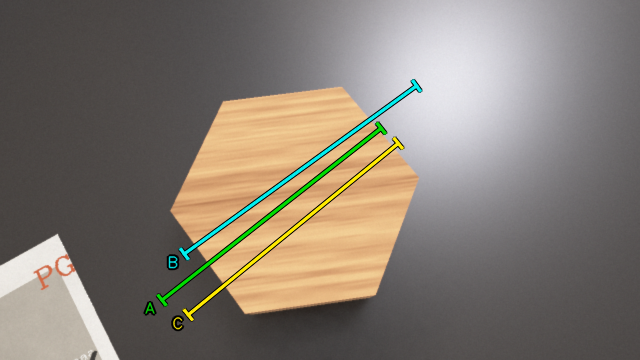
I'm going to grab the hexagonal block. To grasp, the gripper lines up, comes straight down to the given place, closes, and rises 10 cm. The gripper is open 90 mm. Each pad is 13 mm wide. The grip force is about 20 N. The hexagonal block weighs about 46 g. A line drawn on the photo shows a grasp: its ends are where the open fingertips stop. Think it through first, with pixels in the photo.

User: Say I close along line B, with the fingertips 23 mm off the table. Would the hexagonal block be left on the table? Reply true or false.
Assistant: Open fingertips: [184, 253] and [416, 85]
Way in: clear.
Between the pads: nothing. They close 4 mm short of it.
Answer: true
